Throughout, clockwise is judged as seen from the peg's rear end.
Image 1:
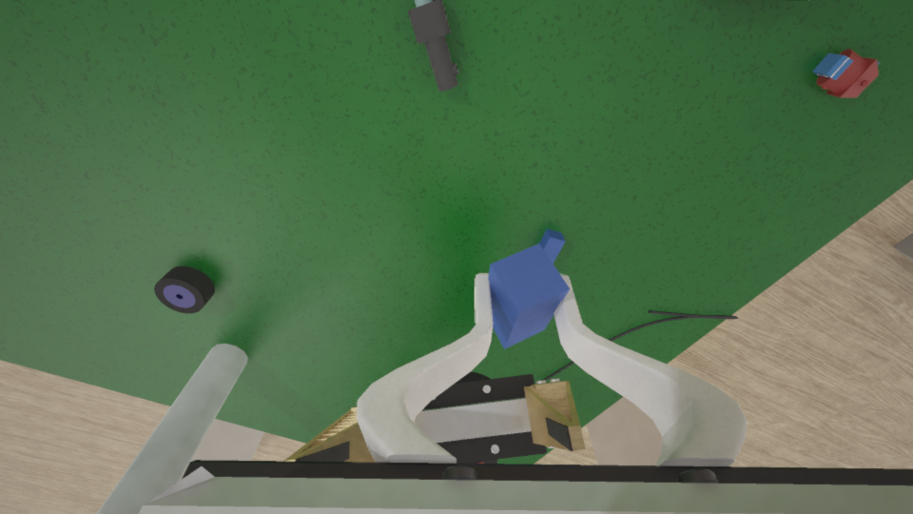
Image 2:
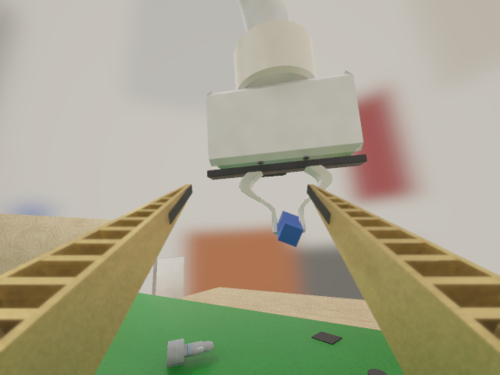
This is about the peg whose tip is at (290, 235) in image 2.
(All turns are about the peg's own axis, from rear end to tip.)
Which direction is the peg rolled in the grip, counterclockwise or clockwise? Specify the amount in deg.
25.8° counterclockwise
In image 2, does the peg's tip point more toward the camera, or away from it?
Toward
